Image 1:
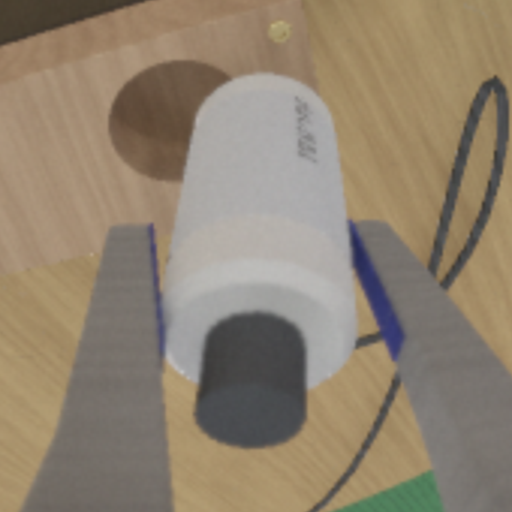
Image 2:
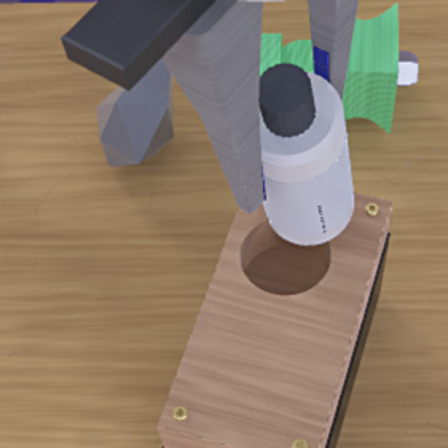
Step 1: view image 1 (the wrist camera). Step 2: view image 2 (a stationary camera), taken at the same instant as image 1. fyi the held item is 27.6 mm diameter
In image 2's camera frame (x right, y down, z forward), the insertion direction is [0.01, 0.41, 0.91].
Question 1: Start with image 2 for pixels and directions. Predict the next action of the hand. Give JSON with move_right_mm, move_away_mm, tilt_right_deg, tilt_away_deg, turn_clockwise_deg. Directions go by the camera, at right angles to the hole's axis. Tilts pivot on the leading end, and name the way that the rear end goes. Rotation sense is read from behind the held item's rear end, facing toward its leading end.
{"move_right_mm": -7.7, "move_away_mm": -14.3, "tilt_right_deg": 7, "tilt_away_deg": 10, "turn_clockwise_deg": 0}
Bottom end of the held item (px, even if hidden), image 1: [264, 132]
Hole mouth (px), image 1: [179, 124]
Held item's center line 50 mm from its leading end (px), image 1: [256, 317]
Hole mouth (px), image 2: [285, 255]
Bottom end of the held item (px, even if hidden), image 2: [310, 206]
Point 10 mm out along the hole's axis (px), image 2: [285, 237]
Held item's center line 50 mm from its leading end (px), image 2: [291, 124]
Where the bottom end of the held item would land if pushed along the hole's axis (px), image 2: [310, 217]
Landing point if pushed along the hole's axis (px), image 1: [258, 117]
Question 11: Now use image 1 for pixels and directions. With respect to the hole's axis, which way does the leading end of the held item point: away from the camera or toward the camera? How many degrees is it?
Away, 4°
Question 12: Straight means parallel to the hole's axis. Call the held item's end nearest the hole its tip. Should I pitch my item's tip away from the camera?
No.
